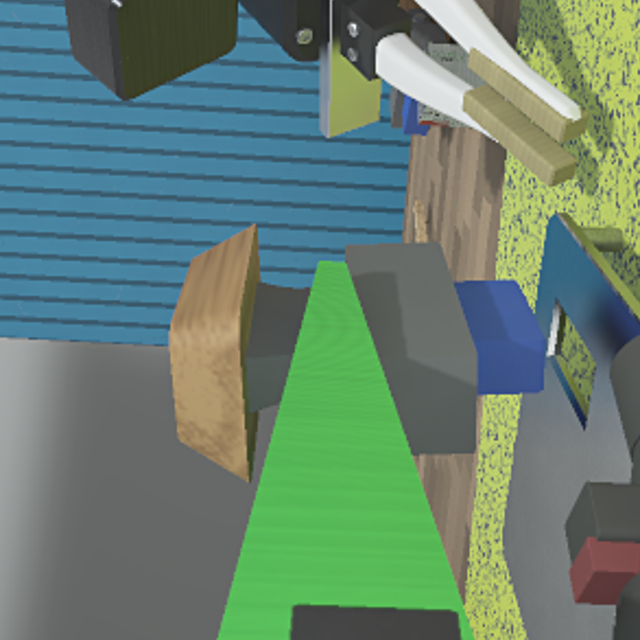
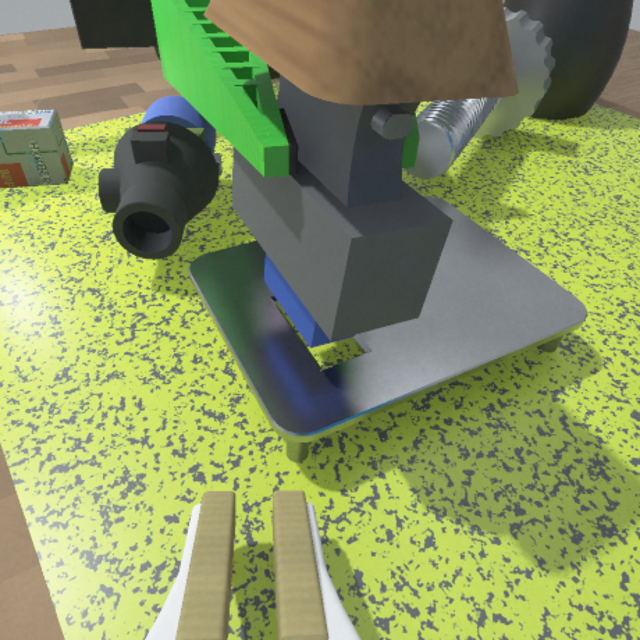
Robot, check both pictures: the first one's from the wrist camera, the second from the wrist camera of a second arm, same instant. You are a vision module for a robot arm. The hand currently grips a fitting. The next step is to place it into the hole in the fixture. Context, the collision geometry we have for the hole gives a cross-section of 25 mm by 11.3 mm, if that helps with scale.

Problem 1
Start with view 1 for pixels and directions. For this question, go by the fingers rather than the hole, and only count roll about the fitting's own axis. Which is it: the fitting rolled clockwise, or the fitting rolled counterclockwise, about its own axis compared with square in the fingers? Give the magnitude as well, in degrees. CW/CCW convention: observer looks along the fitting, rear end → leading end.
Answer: Counterclockwise, 16°
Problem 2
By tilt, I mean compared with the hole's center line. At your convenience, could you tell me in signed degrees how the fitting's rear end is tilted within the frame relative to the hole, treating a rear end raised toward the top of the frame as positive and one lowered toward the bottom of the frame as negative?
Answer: -5°
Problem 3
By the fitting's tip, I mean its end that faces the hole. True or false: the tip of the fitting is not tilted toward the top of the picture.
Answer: False
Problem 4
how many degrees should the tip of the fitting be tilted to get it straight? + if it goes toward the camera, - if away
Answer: -3°
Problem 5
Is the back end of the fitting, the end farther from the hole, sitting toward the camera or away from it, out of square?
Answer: Away from it
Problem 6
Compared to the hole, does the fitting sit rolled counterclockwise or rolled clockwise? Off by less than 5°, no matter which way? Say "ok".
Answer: ok
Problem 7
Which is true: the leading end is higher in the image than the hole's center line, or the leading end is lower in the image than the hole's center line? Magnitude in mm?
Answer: Higher, 4.6 mm
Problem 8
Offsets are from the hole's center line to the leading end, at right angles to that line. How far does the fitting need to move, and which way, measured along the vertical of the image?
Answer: 4.6 mm toward the bottom
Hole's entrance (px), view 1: (569, 360)
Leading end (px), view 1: (529, 332)
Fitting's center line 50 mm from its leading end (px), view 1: (264, 341)
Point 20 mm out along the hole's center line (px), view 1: (464, 354)
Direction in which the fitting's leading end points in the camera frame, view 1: [1.00, -0.03, 0.00]
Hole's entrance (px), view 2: (318, 322)
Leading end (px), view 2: (307, 308)
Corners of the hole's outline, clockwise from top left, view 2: (274, 298), (314, 286), (366, 349), (322, 366)
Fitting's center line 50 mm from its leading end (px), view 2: (344, 62)
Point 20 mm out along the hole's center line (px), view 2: (322, 253)
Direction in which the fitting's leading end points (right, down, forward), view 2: [-0.10, 0.73, 0.67]
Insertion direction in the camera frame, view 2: [-0.02, 0.71, 0.70]
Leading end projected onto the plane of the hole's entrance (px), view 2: (306, 333)
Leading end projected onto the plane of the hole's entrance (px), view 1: (570, 335)
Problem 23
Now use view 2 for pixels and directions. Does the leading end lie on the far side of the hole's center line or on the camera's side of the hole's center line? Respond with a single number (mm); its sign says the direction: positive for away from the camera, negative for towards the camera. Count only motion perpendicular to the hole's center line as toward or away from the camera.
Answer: -3.8
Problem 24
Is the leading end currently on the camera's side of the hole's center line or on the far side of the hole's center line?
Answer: Camera's side
